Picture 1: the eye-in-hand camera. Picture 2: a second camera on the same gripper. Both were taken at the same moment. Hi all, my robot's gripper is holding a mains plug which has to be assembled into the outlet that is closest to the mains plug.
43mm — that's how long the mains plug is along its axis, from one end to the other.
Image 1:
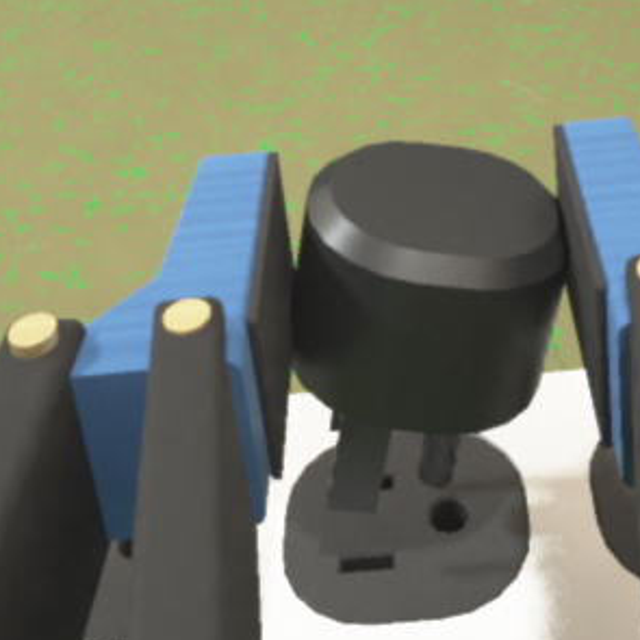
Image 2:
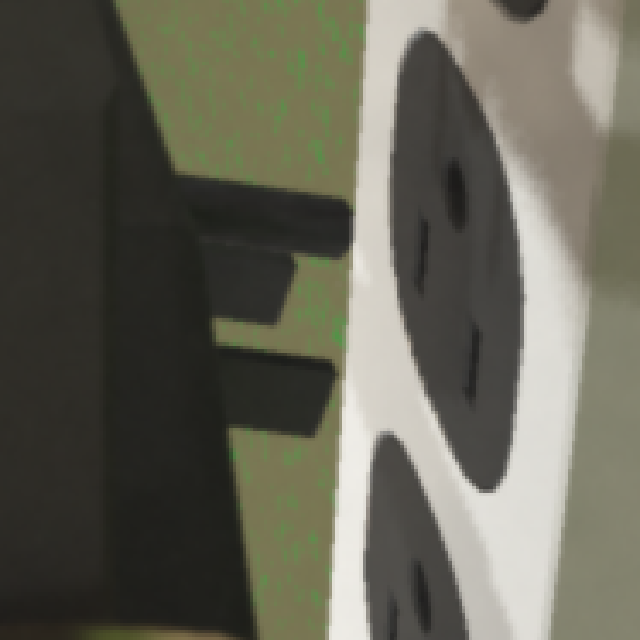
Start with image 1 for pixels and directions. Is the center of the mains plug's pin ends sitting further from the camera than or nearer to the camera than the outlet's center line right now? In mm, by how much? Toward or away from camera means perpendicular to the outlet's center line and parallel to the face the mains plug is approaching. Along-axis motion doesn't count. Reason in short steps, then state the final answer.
Image 1: tip at (390, 472), outlet at (405, 517)
Image 2: tip at (324, 290), outlet at (449, 253)
Let g be the gap along the axis, d the offset away from image 1's camera, and s the offset to the right in image 1
s ≈ -1.3 mm
In image 1 it looks 5.6 mm out along the axis: 0.67 g + 0.74 d = 5.6
In image 2 it looks 9.8 mm out along the axis: 0.96 g + 0.23 d - 0.16 s = 9.8
Solving: g = 10.4 mm, d = -1.9 mm
Answer: 1.9 mm nearer
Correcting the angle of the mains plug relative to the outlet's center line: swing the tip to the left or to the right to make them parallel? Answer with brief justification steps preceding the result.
Tip at (390, 472)
30 mm back along its center line: (426, 285)
If it were straight, that would be at (367, 286)
The difference has a component of 59.1 px to the right
At about 8.17 px/mm, that's 59.1 / 8.17 = 7.2 mm
Its rear end leans asin(7.2 / 30) = 14° that way, so its tip points to the left
Answer: Right
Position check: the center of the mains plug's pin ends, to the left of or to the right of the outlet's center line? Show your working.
Tip at (390, 472), outlet at (405, 517)
Gap along the axis ≈ 10.5 mm
Pushed straight in, it lands at (397, 531)
Its miss has a component of 9.9 px to the left
Scale that way ≈ 7.44 px/mm
Offset = 9.9 / 7.44 = 1.3 mm
Answer: Left
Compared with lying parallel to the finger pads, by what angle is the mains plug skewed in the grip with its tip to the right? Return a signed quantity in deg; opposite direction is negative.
-14
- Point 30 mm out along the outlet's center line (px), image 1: (384, 341)
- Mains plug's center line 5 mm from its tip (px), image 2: (263, 282)
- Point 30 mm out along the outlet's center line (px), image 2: (73, 277)
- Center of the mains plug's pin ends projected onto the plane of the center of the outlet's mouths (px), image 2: (456, 282)
